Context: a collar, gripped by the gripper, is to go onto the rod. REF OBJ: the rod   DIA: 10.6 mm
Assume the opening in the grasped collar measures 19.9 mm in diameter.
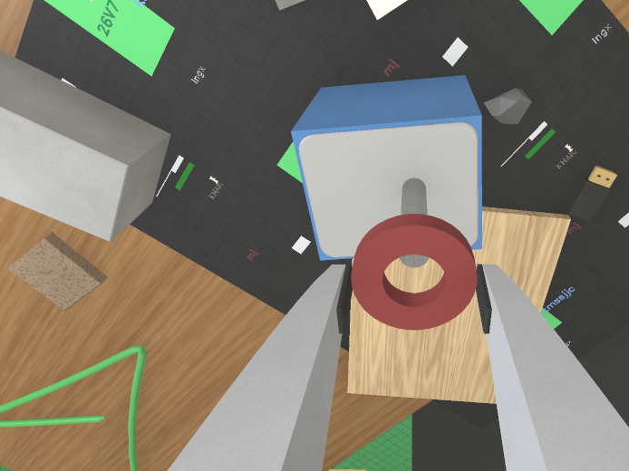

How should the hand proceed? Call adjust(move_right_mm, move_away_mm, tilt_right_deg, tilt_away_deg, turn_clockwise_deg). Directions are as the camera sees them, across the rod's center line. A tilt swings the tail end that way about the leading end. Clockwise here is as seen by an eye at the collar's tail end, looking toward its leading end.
adjust(0.0, 1.4, 0, 0, 0)

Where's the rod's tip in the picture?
(414, 254)

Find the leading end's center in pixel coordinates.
(414, 268)

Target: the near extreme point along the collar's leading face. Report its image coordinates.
(414, 213)

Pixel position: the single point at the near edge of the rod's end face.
(414, 241)

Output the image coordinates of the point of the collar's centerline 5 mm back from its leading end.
(414, 276)

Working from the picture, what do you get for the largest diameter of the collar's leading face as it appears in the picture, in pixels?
121 px

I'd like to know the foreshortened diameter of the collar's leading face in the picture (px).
102 px

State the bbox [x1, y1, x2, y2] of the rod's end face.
[398, 241, 429, 267]

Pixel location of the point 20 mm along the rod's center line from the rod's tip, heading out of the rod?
(414, 287)

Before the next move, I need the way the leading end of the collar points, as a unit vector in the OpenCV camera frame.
[0.00, -0.58, 0.82]

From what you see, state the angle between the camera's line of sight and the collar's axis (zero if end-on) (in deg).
33°

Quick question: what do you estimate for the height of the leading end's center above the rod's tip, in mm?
10.8 mm

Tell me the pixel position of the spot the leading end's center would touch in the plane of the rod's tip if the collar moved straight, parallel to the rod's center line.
(414, 251)

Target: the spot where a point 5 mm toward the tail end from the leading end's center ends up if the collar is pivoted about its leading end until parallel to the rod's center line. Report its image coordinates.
(414, 276)
